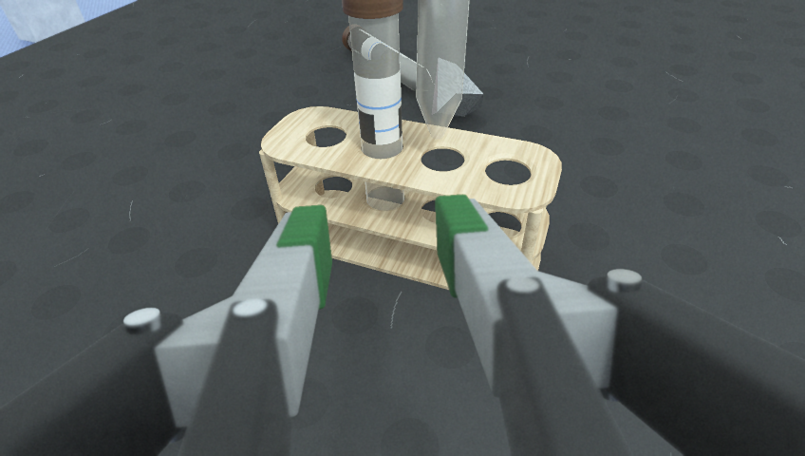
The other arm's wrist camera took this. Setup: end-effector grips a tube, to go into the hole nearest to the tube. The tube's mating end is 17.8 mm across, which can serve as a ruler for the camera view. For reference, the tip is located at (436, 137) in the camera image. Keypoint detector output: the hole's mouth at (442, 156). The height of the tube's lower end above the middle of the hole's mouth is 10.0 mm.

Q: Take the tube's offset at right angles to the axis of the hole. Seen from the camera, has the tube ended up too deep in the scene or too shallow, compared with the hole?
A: Too shallow
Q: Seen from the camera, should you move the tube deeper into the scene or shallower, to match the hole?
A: Deeper
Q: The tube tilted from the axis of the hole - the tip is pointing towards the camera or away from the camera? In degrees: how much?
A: 13° towards
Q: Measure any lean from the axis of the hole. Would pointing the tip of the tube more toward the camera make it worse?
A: Yes
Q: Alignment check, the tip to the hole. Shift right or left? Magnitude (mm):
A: 2.6 mm right
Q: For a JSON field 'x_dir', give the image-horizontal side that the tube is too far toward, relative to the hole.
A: left
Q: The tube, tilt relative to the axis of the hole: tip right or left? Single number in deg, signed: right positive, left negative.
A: -1
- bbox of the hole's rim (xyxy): [420, 144, 464, 169]
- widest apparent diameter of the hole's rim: 44 px
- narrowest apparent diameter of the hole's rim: 25 px
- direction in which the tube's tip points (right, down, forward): [-0.01, 0.87, 0.50]
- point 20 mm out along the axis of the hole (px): (444, 113)
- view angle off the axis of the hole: 56°
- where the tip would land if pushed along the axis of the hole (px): (436, 158)
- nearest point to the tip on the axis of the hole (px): (443, 135)
